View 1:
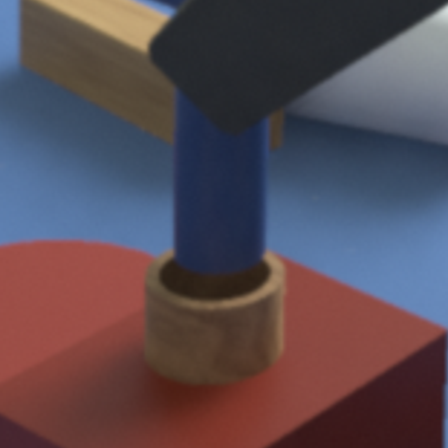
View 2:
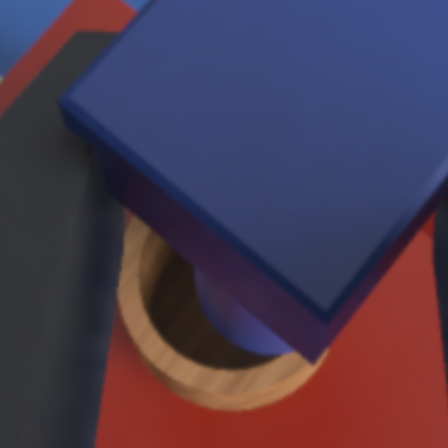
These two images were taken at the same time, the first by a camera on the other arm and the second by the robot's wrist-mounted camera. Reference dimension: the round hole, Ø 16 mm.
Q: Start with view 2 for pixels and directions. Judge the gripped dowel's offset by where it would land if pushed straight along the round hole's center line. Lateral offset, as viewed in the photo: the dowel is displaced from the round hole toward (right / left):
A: Right
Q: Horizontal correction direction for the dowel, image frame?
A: left
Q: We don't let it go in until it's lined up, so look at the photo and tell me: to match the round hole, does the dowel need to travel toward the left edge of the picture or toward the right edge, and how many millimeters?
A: Toward the left edge, 3.5 mm
